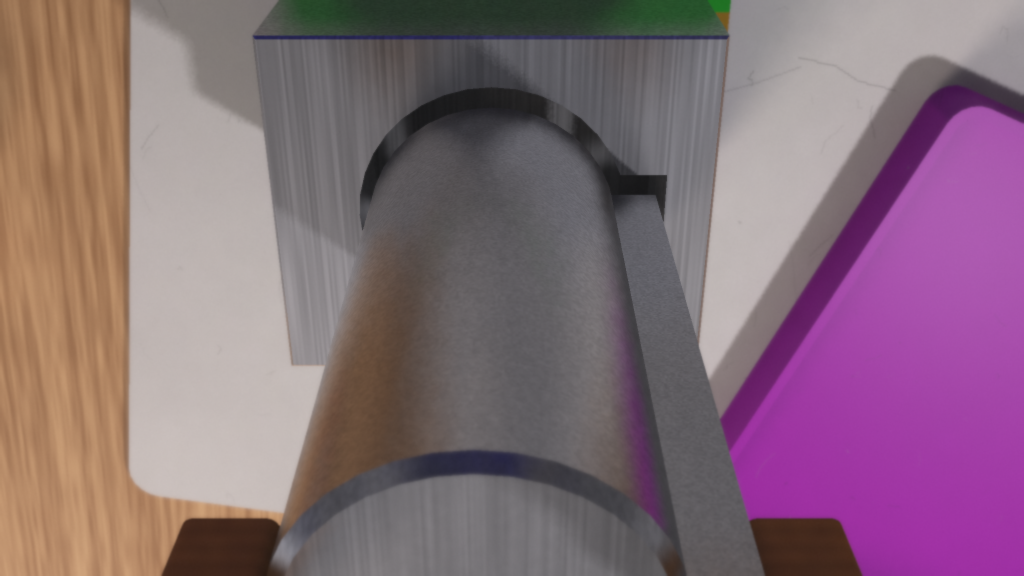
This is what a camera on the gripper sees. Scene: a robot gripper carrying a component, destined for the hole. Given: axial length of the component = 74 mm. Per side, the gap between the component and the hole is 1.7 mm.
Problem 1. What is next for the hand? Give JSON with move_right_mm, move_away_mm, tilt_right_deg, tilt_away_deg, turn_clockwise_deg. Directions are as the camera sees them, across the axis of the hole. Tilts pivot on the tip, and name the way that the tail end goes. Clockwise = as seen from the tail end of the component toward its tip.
{"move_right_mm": 0.0, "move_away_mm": -0.2, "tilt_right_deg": 0, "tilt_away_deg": 0, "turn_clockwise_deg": 0}
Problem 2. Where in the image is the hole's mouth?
(492,215)
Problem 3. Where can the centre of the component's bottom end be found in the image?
(492,220)
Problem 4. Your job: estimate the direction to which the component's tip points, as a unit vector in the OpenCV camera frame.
[0.00, -0.48, 0.88]
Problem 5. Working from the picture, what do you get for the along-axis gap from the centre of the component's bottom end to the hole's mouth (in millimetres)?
1.2
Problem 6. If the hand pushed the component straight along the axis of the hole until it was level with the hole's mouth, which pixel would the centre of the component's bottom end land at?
(492,216)
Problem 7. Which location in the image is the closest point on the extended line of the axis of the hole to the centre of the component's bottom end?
(492,219)
